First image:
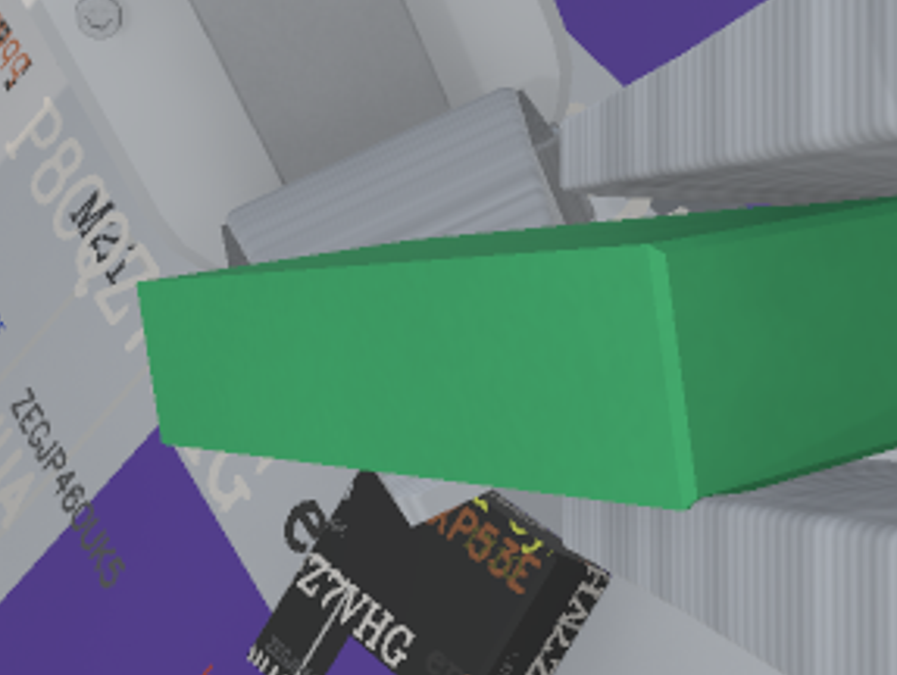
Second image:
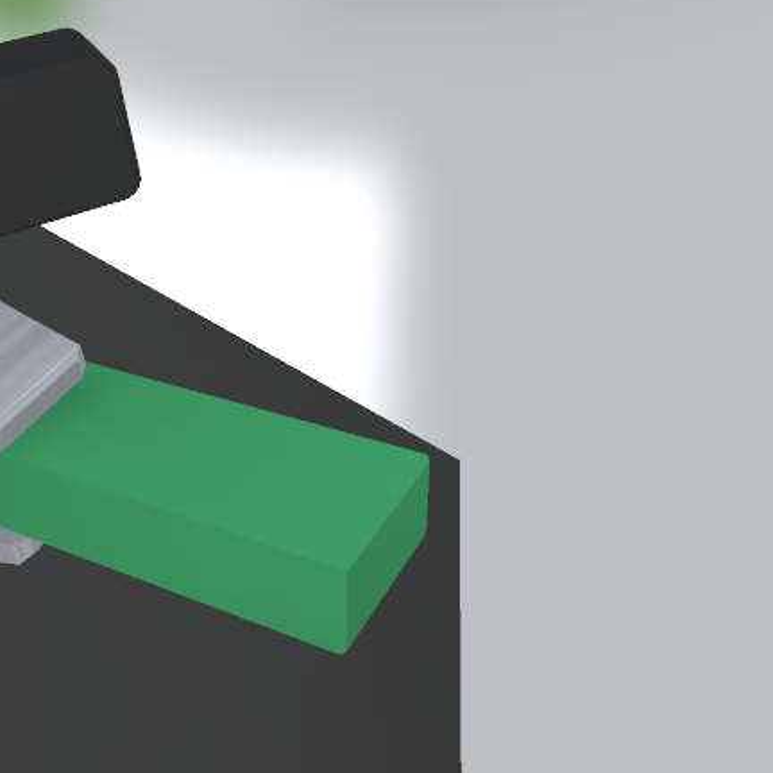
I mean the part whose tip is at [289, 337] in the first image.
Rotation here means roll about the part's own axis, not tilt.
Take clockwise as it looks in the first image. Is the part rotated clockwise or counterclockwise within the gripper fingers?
counterclockwise

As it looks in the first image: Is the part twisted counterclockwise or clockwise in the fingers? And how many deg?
counterclockwise, 9.2°

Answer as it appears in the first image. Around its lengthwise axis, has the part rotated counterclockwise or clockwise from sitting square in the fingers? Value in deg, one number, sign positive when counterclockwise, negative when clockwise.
+9.2

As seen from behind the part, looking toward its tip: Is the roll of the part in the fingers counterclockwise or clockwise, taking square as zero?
counterclockwise
